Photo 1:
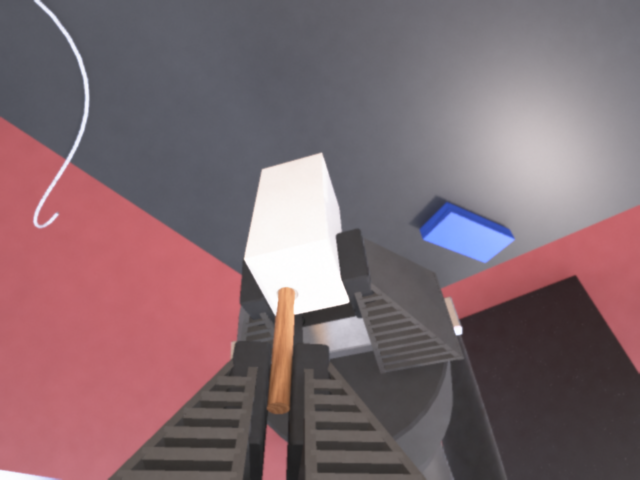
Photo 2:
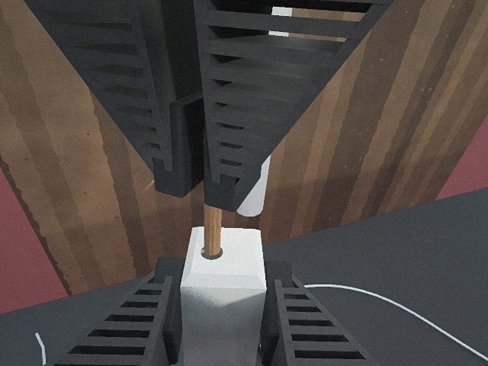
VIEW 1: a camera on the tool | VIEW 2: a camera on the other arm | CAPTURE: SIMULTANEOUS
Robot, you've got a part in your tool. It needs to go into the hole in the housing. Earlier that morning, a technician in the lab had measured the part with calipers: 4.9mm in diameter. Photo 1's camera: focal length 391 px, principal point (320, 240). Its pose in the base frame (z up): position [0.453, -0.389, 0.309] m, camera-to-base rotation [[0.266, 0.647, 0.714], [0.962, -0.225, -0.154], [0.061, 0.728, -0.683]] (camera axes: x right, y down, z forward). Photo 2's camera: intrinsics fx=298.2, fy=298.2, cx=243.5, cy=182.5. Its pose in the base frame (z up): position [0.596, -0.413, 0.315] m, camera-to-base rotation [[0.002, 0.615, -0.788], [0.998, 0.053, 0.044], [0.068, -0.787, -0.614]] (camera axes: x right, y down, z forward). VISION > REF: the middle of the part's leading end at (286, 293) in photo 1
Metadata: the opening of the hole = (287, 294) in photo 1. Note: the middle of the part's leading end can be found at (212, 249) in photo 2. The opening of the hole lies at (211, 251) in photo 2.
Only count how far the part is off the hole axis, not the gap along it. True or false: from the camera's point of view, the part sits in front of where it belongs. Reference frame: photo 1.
True

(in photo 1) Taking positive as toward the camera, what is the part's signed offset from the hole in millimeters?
+1 mm
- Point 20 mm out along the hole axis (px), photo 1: (283, 354)
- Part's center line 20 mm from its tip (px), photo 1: (282, 352)
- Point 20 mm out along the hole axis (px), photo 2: (212, 194)
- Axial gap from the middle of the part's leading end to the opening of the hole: 0 mm
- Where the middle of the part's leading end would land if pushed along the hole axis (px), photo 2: (212, 250)
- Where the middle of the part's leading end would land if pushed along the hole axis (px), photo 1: (286, 292)
